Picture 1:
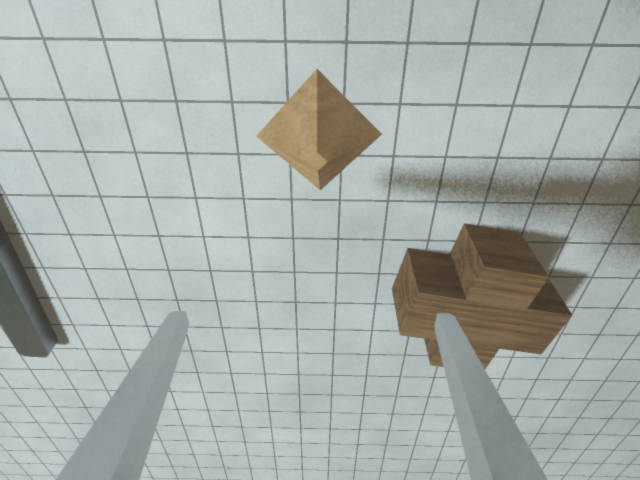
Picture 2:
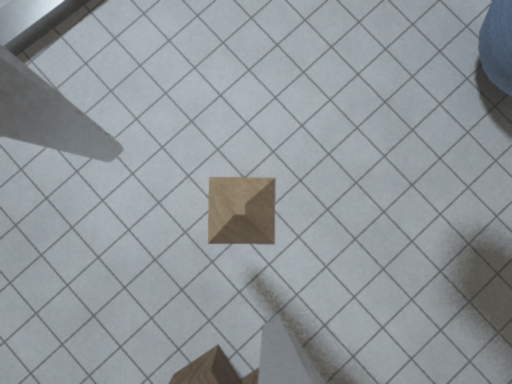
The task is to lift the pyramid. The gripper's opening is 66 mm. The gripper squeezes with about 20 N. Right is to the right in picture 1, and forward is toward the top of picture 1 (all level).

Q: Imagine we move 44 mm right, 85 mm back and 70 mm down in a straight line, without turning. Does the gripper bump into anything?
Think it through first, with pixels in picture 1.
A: Path of the gripper's tip: (311, 318) to (401, 331)
Height above the table: 89 mm to 20 mm
After 97 mm, a finger hits the cross-shaped part at (463, 327).
Answer: Yes.
